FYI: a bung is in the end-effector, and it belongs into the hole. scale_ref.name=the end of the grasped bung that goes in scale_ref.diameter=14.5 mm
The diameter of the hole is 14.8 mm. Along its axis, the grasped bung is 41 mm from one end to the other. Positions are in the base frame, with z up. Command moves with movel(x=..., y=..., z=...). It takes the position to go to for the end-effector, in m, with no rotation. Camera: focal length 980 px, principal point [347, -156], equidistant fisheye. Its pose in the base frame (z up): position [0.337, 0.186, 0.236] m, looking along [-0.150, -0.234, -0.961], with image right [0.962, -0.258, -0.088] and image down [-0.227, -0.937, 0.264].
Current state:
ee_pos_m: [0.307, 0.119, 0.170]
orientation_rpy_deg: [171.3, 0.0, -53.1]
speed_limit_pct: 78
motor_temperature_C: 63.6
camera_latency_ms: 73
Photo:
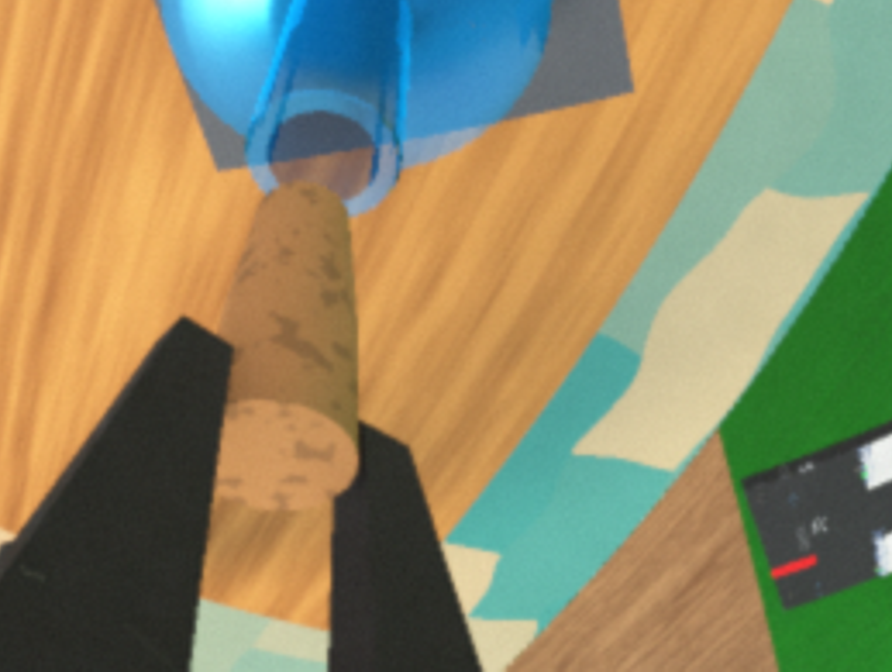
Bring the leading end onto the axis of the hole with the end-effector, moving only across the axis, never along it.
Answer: movel(x=0.309, y=0.122, z=0.170)
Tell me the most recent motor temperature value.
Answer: 63.6 C
